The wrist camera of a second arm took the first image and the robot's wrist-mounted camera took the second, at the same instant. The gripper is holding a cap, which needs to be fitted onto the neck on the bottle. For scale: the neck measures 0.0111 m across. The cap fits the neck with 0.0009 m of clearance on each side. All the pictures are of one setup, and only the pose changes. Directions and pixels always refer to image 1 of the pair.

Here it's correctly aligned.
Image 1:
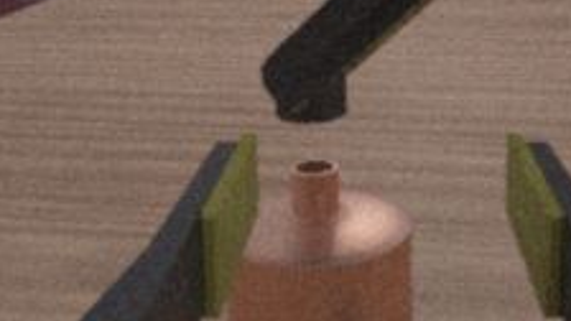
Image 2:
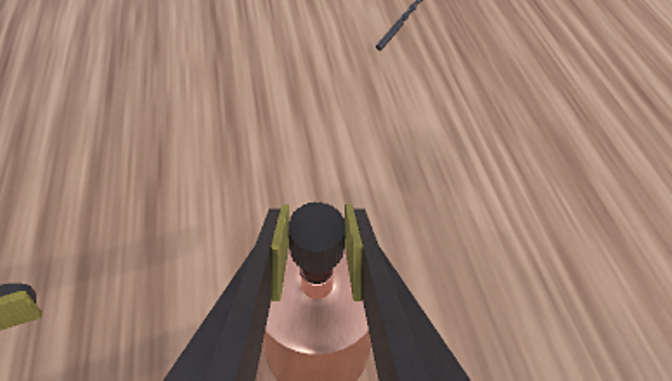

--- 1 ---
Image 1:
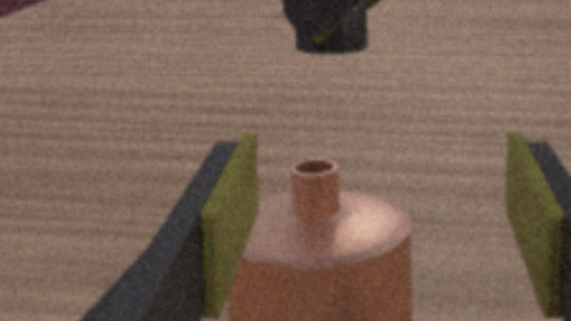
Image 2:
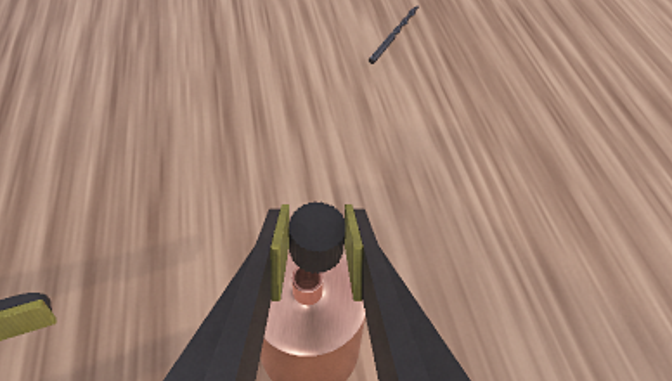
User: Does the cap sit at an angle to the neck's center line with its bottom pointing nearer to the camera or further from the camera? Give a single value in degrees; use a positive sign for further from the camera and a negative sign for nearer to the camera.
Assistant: -1.6
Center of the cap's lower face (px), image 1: (331, 47)
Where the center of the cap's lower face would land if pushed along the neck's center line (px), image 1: (336, 164)

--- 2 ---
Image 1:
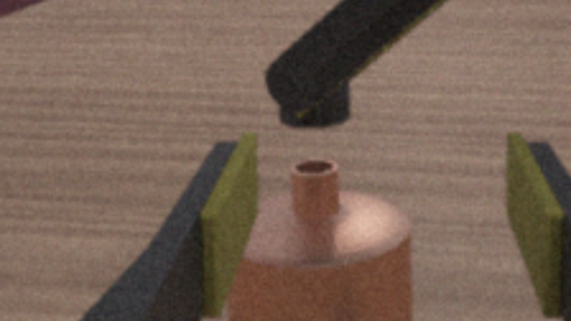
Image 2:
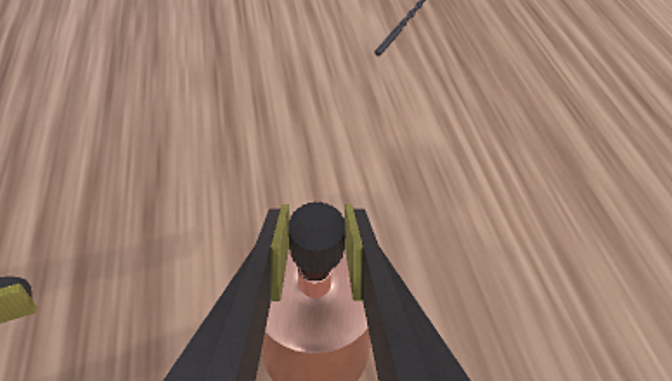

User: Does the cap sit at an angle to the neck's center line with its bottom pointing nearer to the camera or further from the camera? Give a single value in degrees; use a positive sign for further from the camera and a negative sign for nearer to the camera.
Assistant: 0.0
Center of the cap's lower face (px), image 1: (315, 117)
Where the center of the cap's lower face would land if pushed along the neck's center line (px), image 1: (317, 166)
